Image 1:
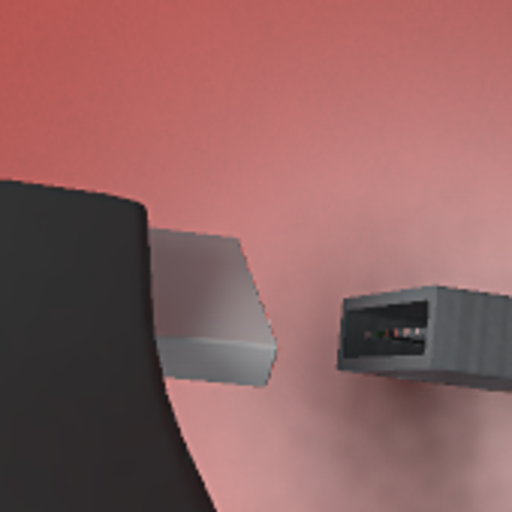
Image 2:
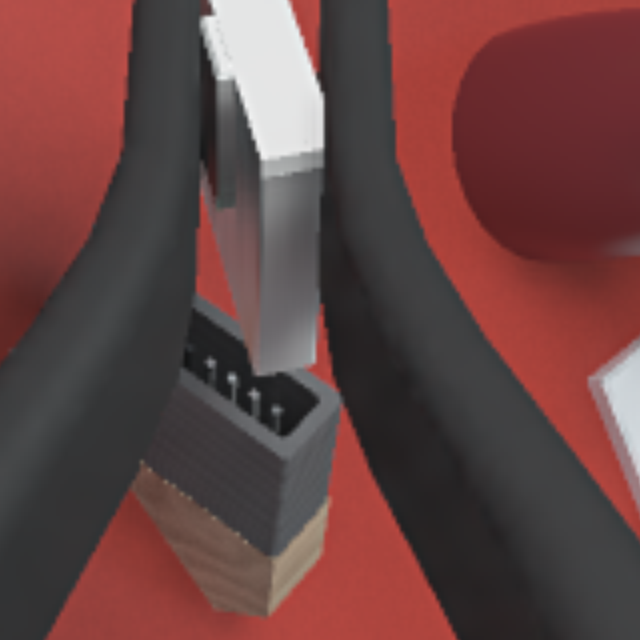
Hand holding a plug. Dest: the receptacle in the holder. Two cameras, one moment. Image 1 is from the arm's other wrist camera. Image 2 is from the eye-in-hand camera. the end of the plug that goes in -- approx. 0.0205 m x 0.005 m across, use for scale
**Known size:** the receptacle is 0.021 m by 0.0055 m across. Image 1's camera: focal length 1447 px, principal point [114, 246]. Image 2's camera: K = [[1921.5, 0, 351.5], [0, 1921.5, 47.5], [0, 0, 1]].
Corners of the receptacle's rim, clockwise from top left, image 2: [102, 309], [142, 271], [323, 398], [284, 440]

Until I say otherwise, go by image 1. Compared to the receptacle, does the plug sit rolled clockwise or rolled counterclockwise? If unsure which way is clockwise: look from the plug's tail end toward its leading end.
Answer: Clockwise
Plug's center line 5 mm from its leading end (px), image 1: [204, 303]
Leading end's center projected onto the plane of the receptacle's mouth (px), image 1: [398, 329]
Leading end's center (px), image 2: [254, 269]
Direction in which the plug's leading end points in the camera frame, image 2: [-0.05, 0.67, 0.74]

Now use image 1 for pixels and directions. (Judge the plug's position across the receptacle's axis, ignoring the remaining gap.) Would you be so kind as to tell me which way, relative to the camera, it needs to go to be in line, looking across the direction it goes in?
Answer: Away from the camera

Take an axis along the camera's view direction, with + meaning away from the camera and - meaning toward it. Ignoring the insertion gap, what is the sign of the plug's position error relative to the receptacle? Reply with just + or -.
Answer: -
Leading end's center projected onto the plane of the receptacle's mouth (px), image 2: [245, 377]
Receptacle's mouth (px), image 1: [383, 330]
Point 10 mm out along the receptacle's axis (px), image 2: [215, 288]

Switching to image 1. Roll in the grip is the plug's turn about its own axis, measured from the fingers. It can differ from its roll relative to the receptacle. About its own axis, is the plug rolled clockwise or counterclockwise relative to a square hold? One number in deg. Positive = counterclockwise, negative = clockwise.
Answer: 15
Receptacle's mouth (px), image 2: [211, 353]
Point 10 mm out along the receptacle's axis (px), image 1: [295, 318]
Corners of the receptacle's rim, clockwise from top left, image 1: [346, 310], [430, 299], [425, 354], [342, 358]
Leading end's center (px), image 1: [252, 309]
